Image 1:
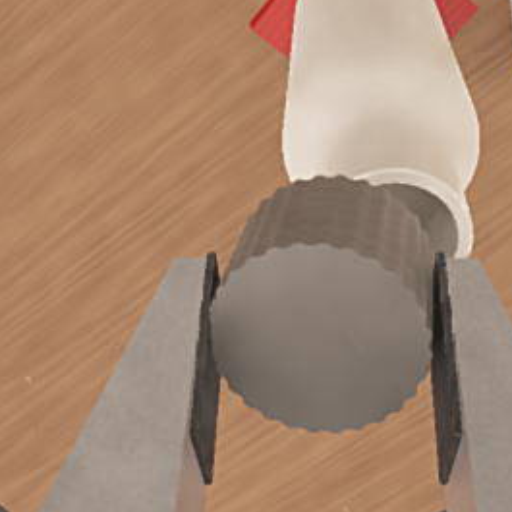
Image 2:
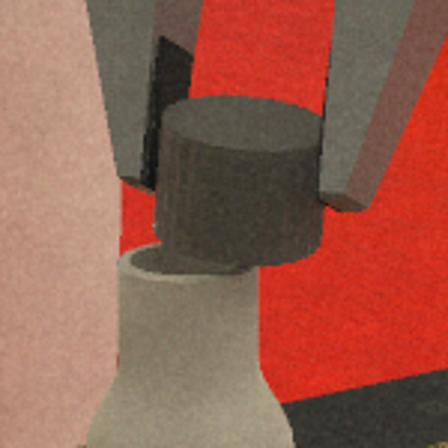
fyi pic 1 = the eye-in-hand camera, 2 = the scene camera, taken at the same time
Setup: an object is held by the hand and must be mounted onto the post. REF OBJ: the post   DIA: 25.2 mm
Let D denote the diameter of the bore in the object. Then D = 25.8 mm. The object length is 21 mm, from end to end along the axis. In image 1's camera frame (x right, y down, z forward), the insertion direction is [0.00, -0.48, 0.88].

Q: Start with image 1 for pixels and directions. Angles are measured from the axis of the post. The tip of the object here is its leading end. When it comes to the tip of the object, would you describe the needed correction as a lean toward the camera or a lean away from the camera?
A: Toward
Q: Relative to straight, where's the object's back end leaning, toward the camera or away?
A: It's leaning toward the camera.
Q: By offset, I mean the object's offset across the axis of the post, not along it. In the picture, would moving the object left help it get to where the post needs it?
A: No
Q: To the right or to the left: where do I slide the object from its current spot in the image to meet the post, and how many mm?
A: To the right, 9.1 mm
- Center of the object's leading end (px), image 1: (335, 263)
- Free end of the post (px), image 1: (393, 240)
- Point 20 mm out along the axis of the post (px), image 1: (402, 317)
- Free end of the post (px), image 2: (187, 259)
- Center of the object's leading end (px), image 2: (237, 234)
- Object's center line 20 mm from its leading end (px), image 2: (246, 127)
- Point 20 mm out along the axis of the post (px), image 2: (185, 149)
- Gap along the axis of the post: 4.9 mm
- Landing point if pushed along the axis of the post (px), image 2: (237, 261)
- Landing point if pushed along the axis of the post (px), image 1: (335, 246)
